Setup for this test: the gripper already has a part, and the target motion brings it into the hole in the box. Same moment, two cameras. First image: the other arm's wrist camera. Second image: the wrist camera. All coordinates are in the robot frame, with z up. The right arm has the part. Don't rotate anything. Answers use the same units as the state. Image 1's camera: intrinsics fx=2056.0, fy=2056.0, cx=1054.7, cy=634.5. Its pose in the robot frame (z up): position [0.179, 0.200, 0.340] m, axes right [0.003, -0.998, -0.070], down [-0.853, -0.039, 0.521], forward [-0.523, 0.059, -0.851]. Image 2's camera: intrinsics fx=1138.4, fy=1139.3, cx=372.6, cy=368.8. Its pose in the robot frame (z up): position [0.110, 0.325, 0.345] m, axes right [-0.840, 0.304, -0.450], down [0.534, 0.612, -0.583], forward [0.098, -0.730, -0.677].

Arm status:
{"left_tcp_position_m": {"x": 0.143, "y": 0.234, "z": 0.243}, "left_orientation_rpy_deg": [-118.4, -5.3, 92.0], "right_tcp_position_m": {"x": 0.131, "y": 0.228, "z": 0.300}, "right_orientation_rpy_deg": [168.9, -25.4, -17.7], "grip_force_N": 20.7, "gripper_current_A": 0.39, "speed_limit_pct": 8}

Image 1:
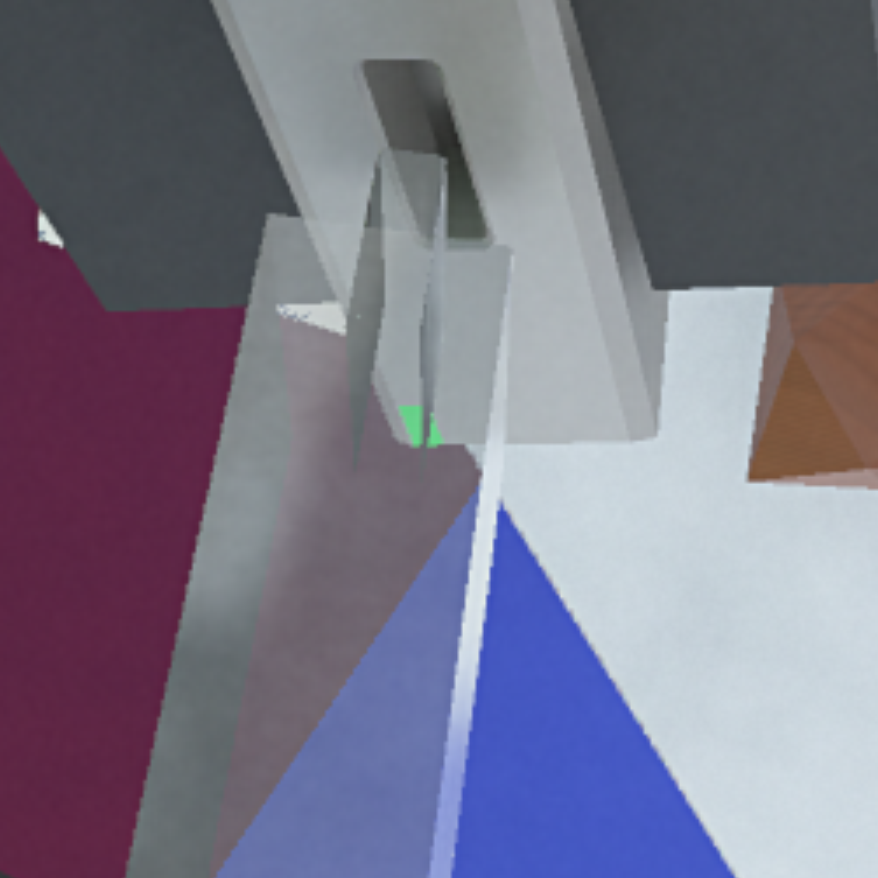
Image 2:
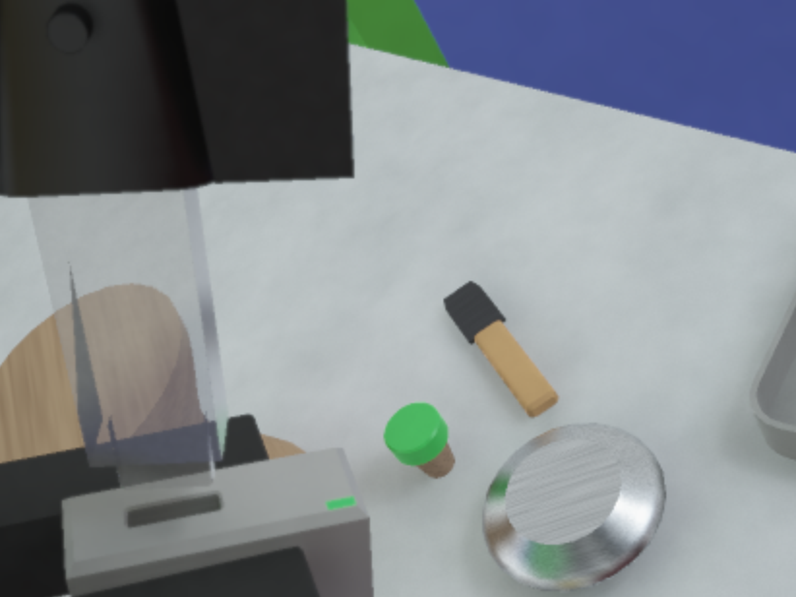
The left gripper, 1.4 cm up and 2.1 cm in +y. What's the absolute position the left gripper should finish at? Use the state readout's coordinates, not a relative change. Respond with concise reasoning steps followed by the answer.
Now at {"x": 0.143, "y": 0.234, "z": 0.243}
Move by {"x": 0.000, "y": 0.021, "z": 0.014}
x: 0.143 + 0.000 = 0.143
y: 0.234 + 0.021 = 0.255
z: 0.243 + 0.014 = 0.257
=> {"x": 0.143, "y": 0.255, "z": 0.257}

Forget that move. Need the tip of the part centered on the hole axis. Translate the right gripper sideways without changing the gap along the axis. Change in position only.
{"x": 0.000, "y": 0.000, "z": 0.000}
